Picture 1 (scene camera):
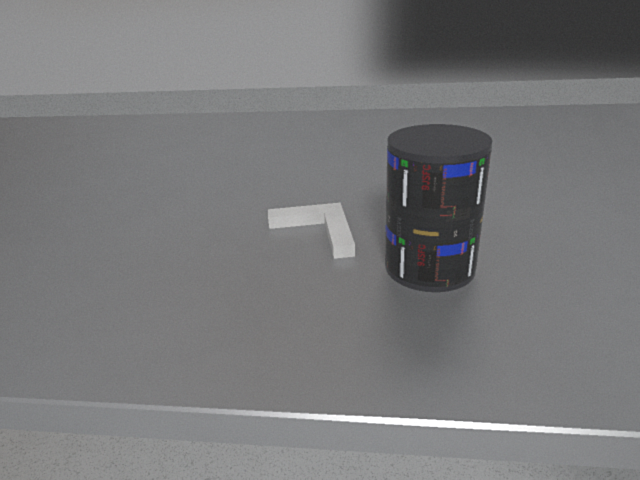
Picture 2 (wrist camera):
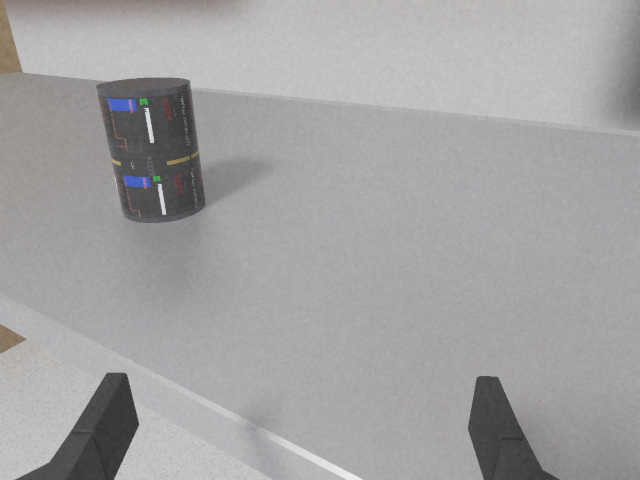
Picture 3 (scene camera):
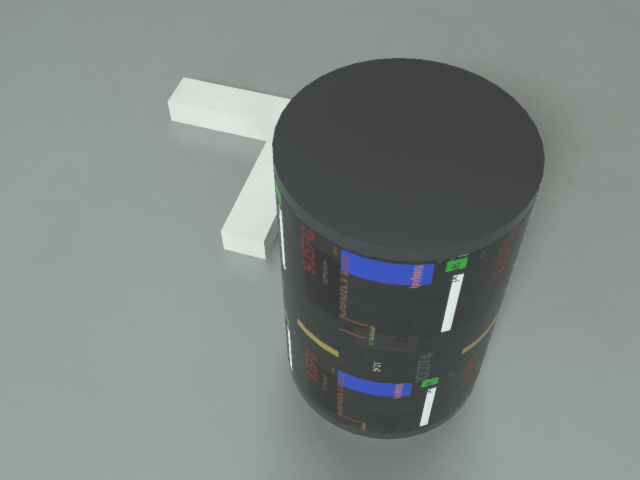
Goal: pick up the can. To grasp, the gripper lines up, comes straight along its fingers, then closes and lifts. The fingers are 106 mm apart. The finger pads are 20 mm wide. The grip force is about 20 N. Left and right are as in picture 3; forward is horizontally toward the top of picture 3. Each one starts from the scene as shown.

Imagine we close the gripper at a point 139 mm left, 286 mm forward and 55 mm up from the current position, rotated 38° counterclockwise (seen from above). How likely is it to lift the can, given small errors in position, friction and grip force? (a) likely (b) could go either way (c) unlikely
b

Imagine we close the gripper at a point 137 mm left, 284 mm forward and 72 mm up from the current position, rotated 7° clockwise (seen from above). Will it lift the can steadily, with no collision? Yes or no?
No
